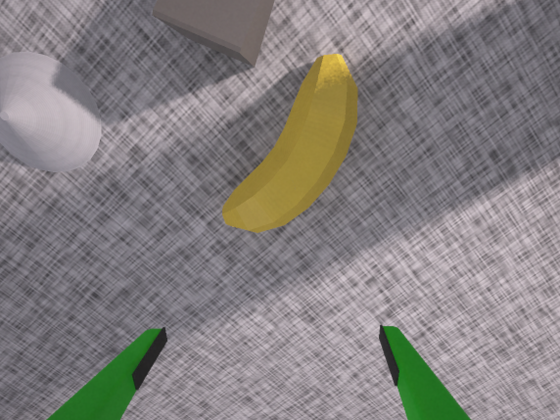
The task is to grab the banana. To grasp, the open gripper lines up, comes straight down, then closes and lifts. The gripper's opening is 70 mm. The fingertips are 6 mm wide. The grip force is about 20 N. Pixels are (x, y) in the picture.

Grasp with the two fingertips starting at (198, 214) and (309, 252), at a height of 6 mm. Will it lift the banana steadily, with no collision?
No.
